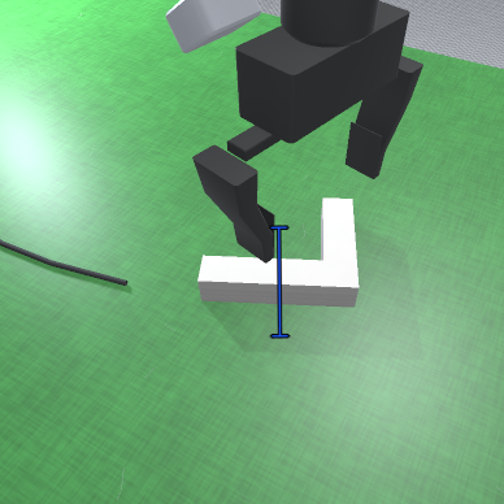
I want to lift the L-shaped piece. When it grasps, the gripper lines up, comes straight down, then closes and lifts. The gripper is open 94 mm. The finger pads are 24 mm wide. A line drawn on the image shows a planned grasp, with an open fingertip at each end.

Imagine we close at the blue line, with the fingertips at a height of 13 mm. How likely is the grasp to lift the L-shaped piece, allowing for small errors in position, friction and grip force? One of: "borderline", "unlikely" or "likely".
likely
